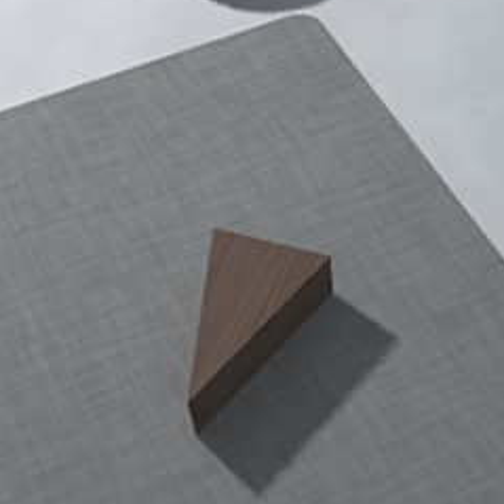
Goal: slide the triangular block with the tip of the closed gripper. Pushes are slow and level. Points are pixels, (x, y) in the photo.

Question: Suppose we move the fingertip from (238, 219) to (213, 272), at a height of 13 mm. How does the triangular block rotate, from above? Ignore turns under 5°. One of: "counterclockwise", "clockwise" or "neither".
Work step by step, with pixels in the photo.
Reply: In the photo, it goes mostly down.
The center of mass is at (248, 309).
The push's line passes left of the center of mass.
Pushing down, left of the center of mass, turns it counterclockwise.
Answer: counterclockwise
